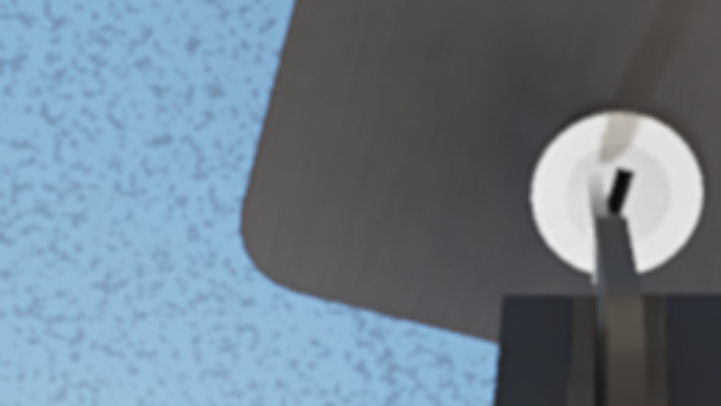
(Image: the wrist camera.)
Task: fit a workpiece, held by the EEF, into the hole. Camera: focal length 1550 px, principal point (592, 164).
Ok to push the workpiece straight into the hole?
Not yet. Swing the workpiece's tail end 3 degrees to the near side, pivoting on its tip. Roll it 18 degrees clockwise, as seen from its tail end. Move the workpiece 3 mm right and 2 mm to the far side. Then push it straight in.

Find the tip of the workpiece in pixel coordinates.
(592, 190)

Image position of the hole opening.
(617, 195)

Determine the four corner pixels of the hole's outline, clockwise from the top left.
(616, 165), (636, 171), (618, 225), (599, 220)

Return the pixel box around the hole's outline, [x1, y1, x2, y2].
[599, 165, 636, 225]

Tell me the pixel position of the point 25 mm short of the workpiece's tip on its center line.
(604, 280)

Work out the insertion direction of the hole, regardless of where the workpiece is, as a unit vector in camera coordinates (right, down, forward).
[-0.07, -0.28, 0.96]

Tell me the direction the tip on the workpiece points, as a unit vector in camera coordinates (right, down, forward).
[-0.05, -0.33, 0.94]

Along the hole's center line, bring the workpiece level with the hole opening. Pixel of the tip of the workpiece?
(590, 183)

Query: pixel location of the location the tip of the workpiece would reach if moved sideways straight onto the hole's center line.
(619, 202)
